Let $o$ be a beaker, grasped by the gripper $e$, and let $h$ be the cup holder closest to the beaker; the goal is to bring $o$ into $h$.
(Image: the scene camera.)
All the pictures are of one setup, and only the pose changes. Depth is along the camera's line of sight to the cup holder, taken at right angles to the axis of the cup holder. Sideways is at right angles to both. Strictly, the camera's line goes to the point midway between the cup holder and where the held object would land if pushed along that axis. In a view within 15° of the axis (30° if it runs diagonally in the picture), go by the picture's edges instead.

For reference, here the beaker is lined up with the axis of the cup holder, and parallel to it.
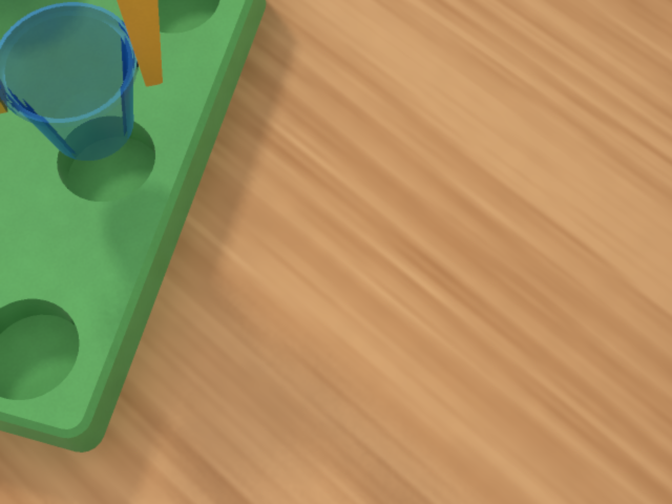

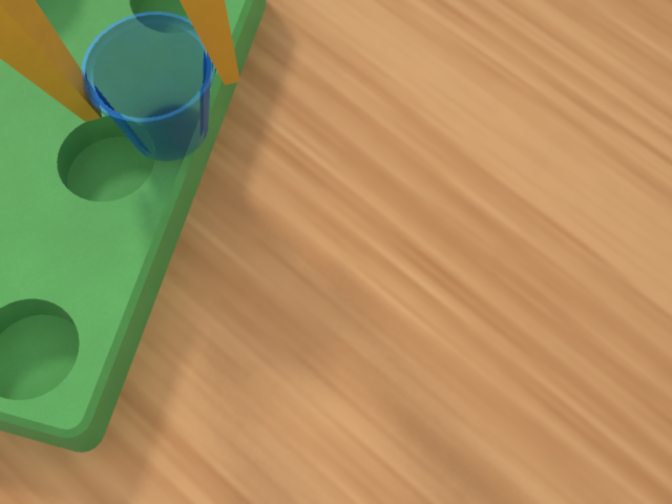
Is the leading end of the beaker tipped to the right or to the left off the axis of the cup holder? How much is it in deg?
right, 1.0°

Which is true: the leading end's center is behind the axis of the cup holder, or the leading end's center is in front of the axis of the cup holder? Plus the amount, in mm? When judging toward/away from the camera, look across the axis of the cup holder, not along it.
behind, 1.4 mm

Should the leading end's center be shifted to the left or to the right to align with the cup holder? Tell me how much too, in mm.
left, 19.6 mm
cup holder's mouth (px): (106, 158)

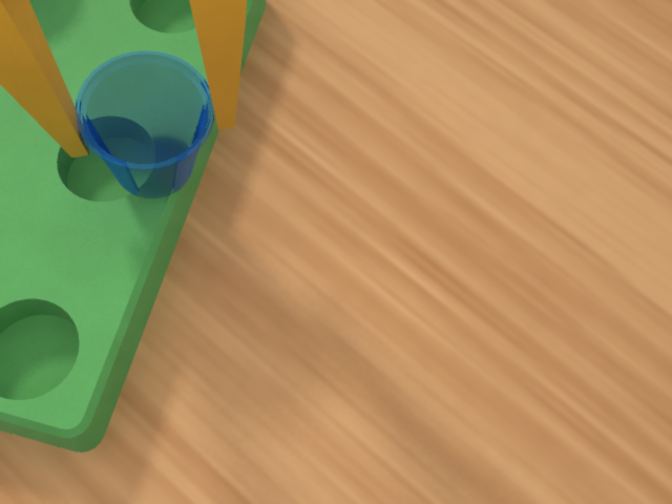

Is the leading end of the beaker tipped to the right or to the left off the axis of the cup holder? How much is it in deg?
left, 5.1°

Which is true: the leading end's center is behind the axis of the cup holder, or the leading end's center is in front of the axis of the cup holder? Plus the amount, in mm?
in front, 7.6 mm

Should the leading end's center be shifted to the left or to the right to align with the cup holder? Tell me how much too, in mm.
left, 11.7 mm
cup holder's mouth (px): (106, 158)
